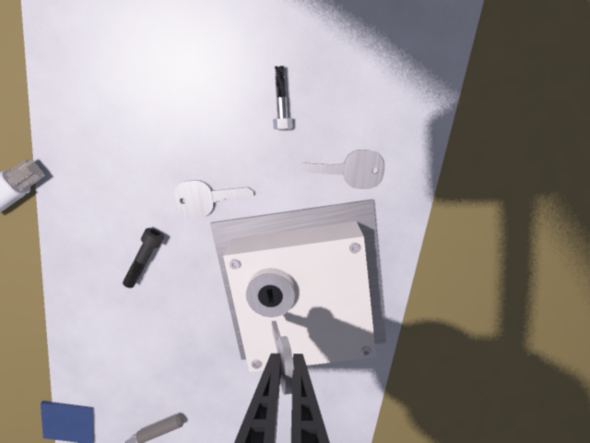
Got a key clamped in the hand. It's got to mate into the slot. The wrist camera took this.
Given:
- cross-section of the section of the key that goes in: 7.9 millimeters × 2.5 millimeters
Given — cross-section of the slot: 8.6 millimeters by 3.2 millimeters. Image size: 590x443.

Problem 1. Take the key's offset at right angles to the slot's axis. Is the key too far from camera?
Yes
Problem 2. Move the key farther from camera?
No
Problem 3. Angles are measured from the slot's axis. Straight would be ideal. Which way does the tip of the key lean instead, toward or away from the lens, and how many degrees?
Away from the lens, 3.3°
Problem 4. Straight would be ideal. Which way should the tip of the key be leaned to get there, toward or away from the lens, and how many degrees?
Toward the lens, 3.3°
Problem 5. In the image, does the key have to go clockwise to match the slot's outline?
No.
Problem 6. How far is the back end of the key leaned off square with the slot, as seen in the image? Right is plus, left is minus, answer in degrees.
11.3°
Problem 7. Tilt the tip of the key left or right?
Right
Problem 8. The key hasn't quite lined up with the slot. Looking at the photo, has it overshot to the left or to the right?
It has overshot to the right.
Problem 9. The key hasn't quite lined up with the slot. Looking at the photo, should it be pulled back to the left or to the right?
It should be pulled back to the left.
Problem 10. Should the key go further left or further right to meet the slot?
left
